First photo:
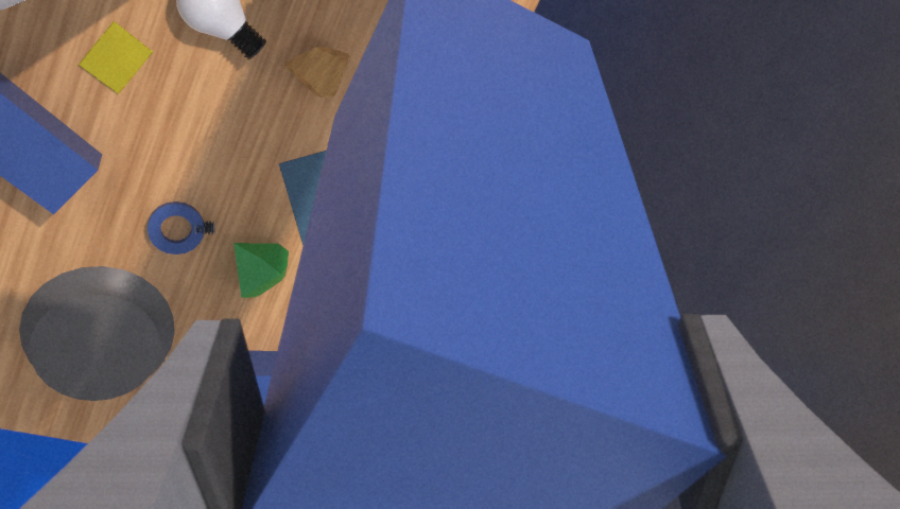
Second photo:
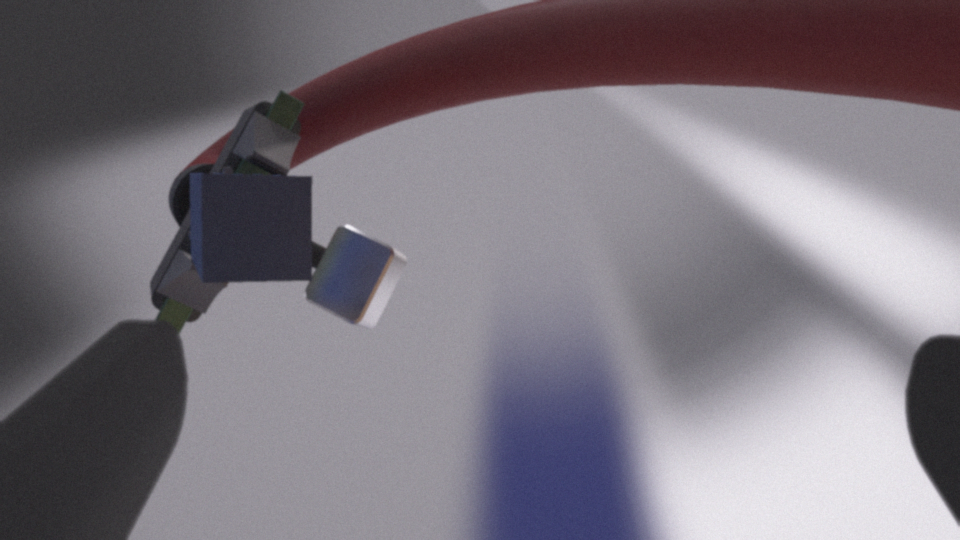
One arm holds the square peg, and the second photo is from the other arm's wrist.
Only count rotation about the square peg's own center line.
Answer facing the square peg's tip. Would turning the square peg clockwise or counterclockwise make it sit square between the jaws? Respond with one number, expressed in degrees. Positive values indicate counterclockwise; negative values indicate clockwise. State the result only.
-28
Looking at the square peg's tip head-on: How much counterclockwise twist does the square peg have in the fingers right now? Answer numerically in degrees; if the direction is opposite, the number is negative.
28
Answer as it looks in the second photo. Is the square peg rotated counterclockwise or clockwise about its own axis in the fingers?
counterclockwise
